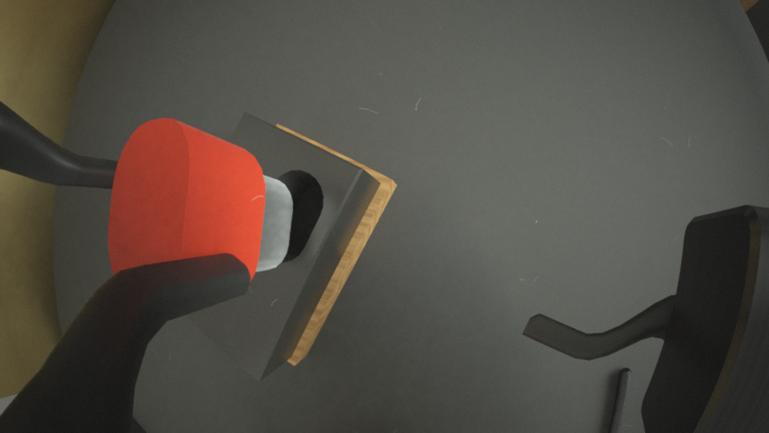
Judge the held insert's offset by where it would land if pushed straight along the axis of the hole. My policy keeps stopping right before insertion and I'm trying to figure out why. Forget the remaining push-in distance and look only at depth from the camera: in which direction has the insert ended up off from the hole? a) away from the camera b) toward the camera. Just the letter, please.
a
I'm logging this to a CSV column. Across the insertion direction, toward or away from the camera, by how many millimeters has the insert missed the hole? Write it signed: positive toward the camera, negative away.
-2.0
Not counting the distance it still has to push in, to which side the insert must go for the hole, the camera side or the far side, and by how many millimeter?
To the camera side, 2.0 mm.
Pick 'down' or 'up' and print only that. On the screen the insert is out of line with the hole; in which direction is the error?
down
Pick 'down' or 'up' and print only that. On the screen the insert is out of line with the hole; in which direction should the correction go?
up
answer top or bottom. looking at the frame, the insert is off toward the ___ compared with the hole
bottom
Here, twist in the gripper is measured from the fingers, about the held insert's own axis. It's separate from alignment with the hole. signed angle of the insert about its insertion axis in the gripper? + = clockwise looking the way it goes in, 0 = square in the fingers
-22°
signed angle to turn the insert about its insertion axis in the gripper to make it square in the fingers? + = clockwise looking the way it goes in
+22°
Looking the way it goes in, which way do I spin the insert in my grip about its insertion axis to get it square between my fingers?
Clockwise
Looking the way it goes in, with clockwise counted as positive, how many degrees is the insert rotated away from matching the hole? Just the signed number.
-22
